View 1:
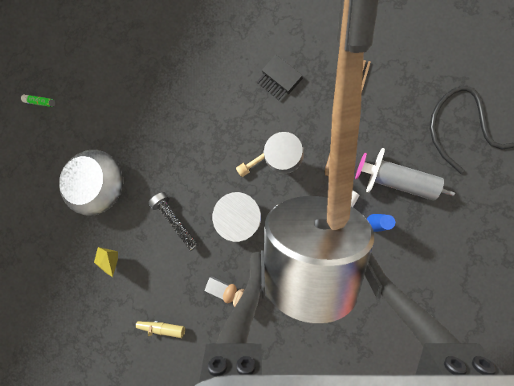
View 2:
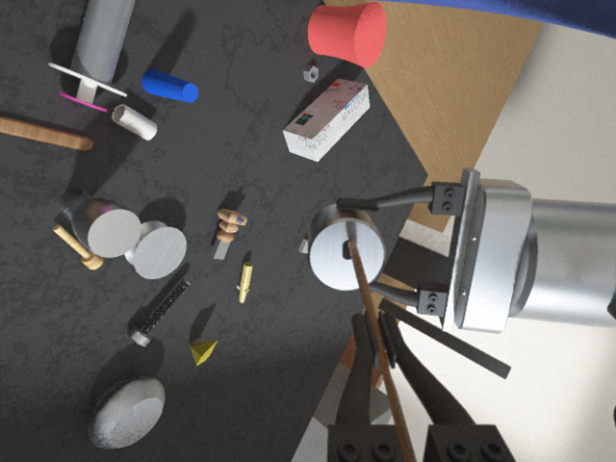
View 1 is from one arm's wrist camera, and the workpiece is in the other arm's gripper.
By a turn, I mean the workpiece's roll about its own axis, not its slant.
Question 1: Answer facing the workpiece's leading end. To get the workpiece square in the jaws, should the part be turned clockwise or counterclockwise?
counterclockwise
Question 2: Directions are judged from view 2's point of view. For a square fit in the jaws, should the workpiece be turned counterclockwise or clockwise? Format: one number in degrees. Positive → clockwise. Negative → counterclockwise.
+20.1
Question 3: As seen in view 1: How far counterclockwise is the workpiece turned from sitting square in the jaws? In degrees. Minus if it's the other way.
+20.1
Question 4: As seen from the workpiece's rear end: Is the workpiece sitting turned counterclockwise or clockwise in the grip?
counterclockwise
